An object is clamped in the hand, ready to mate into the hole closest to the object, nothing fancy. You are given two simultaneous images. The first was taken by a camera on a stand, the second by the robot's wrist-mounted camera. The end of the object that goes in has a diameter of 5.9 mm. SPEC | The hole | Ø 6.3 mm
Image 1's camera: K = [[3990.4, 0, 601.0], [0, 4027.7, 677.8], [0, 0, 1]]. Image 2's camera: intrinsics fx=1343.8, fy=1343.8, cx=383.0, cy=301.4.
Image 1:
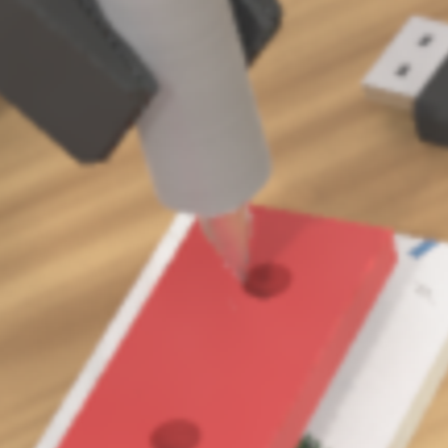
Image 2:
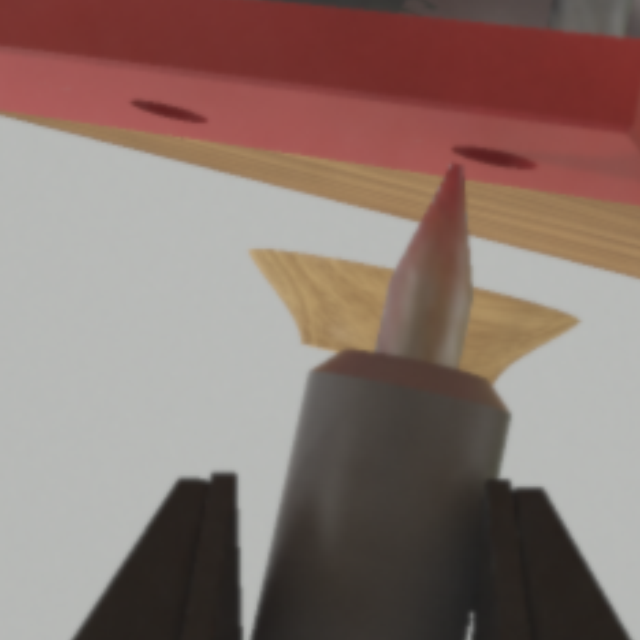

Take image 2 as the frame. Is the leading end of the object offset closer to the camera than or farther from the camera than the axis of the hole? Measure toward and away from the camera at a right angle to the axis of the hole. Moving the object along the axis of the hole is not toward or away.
Closer

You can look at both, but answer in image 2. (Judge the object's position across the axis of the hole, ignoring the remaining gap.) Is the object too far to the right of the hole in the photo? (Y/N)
N

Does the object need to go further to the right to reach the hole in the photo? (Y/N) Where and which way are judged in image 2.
Y

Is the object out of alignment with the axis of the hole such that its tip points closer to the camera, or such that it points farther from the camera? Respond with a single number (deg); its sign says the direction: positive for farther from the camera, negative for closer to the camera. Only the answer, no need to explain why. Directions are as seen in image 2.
3

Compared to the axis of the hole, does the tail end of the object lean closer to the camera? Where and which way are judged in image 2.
Yes
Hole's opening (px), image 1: (266,280)
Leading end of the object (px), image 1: (242,280)
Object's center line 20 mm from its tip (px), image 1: (206,151)
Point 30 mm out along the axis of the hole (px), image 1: (222,90)
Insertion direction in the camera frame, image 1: [0.11, 0.65, 0.75]
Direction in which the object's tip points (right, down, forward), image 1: [0.15, 0.68, 0.72]
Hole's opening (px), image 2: (494,157)
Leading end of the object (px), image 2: (457,165)
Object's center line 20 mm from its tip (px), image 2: (398,445)
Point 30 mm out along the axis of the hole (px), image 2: (406,574)
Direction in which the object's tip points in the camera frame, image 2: [0.21, -0.97, 0.12]
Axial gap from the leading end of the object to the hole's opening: 1.3 mm
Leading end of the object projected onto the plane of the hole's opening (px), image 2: (461,147)
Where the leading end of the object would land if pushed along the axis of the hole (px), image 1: (244,288)

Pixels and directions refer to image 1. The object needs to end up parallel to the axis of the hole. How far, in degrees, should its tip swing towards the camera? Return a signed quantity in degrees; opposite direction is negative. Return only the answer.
-3
